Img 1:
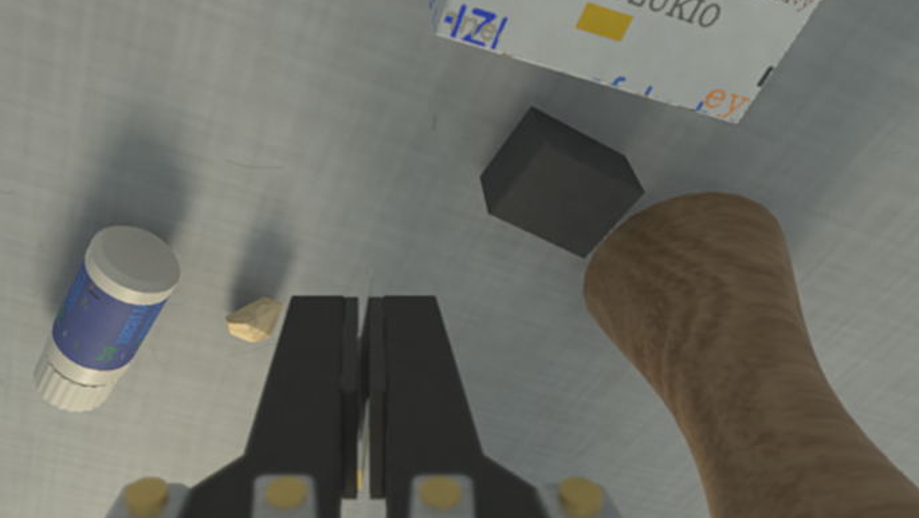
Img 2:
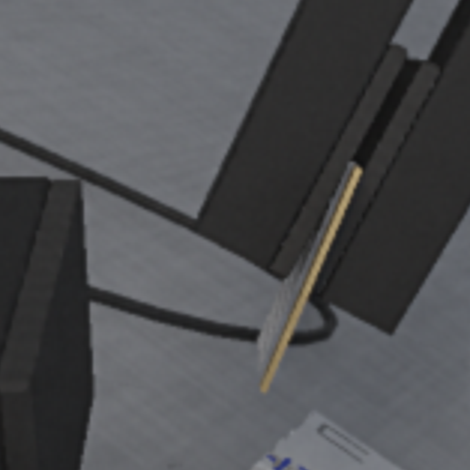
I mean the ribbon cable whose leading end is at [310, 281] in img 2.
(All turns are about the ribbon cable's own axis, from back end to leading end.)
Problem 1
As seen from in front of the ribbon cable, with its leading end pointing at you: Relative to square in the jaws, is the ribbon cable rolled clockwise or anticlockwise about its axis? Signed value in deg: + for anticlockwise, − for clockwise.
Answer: +5
